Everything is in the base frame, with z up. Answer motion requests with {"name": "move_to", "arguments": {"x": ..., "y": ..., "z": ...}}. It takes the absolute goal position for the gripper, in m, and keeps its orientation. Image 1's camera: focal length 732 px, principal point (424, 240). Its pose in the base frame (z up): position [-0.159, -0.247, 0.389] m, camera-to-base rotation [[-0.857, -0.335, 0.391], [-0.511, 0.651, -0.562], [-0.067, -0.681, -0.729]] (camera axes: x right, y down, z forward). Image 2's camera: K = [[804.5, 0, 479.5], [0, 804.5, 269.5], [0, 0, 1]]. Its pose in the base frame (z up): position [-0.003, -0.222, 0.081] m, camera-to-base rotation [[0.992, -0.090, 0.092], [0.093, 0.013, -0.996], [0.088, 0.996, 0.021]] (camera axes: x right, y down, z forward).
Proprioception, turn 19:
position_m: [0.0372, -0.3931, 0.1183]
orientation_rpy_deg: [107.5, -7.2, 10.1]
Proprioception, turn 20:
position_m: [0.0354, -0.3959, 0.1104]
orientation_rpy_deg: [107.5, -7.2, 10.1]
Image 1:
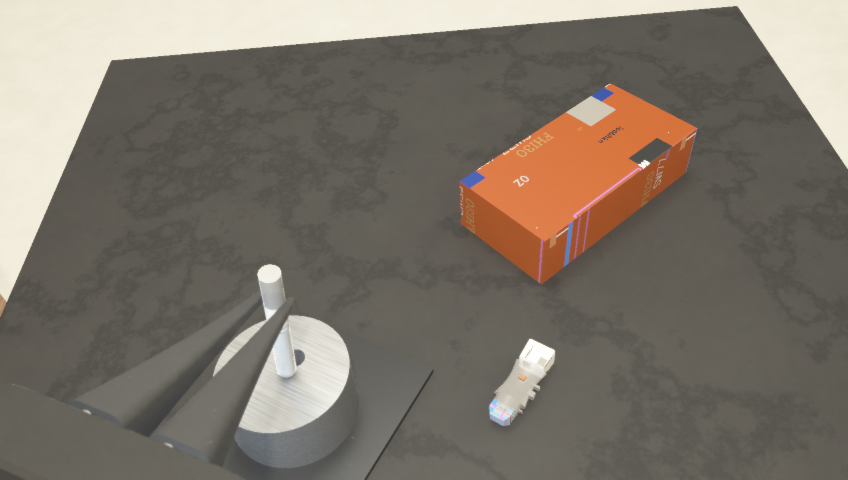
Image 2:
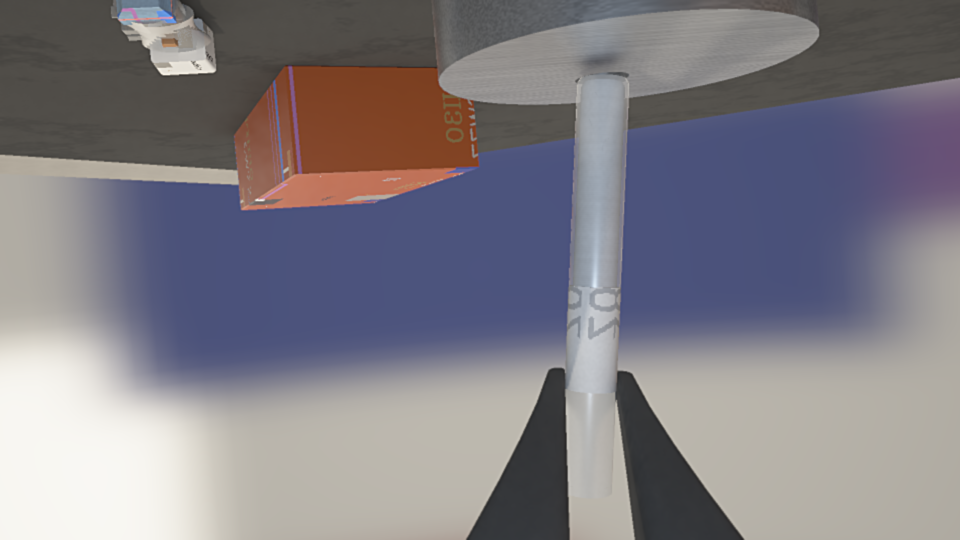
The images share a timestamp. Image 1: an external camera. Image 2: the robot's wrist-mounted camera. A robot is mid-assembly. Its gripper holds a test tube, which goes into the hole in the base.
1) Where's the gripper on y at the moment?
-0.3959
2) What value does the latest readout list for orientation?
[107.5, -7.2, 10.1]
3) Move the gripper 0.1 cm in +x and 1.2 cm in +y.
{"name": "move_to", "arguments": {"x": 0.0364, "y": -0.3839, "z": 0.1104}}
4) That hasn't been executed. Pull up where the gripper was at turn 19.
[0.0372, -0.3931, 0.1183]
